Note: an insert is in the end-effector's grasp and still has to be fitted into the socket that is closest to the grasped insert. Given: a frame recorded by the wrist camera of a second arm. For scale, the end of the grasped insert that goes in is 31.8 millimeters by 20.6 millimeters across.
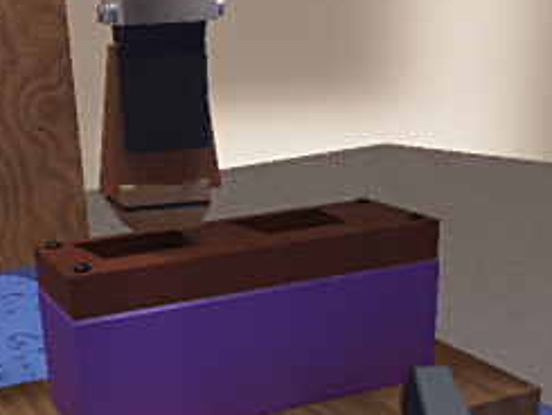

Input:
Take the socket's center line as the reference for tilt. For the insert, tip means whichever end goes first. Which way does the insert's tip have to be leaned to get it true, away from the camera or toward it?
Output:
Toward
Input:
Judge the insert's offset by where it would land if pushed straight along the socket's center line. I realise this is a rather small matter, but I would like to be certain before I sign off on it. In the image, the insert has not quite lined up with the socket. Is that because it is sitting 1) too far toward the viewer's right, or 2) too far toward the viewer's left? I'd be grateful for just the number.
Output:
1
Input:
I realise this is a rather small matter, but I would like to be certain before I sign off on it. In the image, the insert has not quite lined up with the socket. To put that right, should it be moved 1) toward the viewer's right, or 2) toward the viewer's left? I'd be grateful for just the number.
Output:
2
